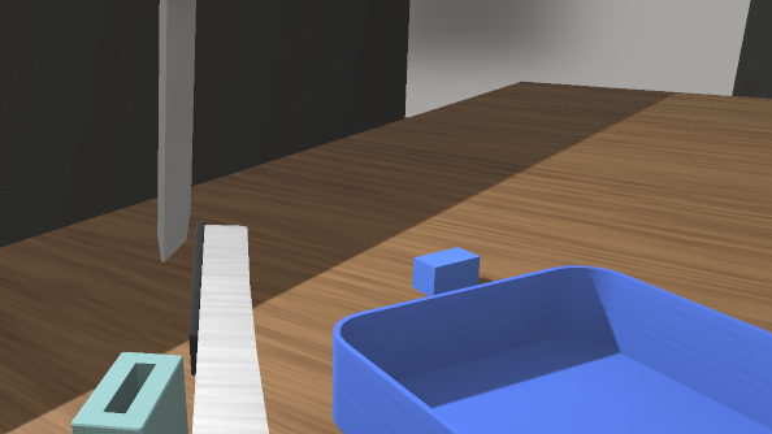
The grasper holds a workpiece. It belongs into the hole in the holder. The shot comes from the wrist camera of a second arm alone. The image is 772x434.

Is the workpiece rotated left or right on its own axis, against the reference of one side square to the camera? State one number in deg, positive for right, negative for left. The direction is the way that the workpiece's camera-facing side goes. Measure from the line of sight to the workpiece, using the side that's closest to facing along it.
-19
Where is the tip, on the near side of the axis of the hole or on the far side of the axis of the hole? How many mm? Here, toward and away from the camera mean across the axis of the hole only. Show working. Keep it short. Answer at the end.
Tip at (174, 250), hole at (130, 386)
Gap along the axis ≈ 27.6 mm
Pushed straight in, it lands at (181, 344)
Its miss has a component of 37.3 px to the far side
Scale that way ≈ 1.79 px/mm
Offset = 37.3 / 1.79 = 20.8 mm
=> Far side, 20.8 mm
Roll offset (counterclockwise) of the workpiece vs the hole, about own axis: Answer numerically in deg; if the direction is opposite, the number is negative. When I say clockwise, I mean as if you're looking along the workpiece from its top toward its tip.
-4
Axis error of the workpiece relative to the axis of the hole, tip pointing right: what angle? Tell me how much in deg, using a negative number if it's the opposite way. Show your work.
Tip at (174, 250)
50 mm back along its center line: (177, 55)
If it were straight, that would be at (160, 55)
The difference has a component of 17.2 px right
At about 4.18 px/mm, that's 17.2 / 4.18 = 4.1 mm
Its top leans asin(4.1 / 50) = 5° that way, so its tip points left
=> -5
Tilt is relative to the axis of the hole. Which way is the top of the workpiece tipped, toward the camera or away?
toward
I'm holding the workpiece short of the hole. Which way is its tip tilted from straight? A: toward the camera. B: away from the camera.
B
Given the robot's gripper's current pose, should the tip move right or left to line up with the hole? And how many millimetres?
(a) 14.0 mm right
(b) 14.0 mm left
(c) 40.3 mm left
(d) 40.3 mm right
b
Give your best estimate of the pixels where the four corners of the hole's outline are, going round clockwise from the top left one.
(135, 362), (156, 364), (125, 413), (102, 411)
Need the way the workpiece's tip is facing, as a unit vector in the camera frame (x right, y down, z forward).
[-0.05, 0.92, 0.39]
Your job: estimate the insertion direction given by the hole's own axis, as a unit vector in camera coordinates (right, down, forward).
[0.04, 0.93, 0.37]
